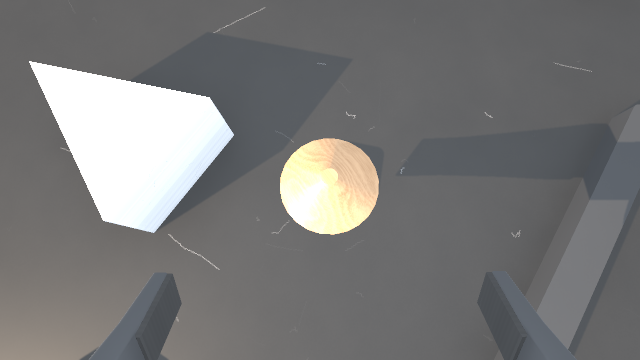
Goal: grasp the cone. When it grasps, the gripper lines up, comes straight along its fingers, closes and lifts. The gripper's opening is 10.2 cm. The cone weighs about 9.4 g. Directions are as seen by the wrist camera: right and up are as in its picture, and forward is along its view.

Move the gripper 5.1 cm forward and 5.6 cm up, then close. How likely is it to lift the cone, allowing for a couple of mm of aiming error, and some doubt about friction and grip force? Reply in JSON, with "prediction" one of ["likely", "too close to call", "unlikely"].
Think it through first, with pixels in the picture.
Open fingertips: [219, 139] and [431, 137]
Their height above the table: 3.1 cm
Way in: clear.
Between the pads: nothing. They close 1.2 cm to the side of it.
Answer: {"prediction": "unlikely"}
